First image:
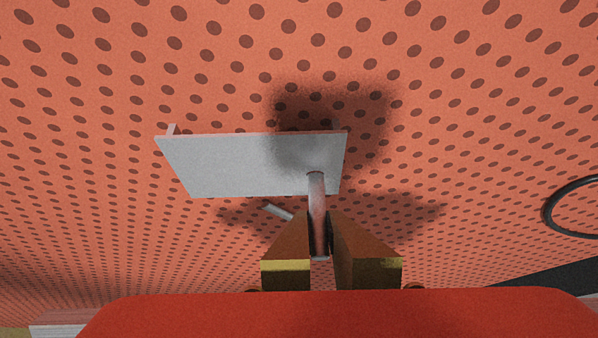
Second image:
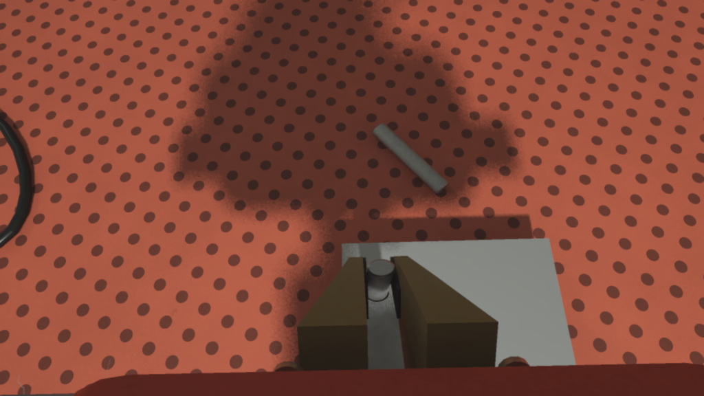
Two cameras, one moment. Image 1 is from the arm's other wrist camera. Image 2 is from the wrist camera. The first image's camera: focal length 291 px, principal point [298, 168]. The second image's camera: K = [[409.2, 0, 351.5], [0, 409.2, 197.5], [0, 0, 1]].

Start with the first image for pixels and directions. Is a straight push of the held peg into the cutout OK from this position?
Yes. It's lined up and straight, so slide it straight in.
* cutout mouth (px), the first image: [315, 174]
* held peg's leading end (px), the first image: [315, 174]
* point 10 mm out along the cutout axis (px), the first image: [316, 192]
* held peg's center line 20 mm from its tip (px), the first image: [317, 212]
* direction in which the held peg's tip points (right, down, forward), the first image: [-0.01, -0.81, 0.59]
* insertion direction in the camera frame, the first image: [-0.01, -0.81, 0.59]
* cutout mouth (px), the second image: [377, 293]
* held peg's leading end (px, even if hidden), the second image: [376, 293]
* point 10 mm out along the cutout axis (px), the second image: [377, 288]
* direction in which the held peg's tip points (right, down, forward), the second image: [0.02, 0.39, 0.92]
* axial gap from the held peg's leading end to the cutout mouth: 0.1 mm
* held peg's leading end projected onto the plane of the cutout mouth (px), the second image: [376, 293]
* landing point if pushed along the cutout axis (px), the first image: [315, 174]
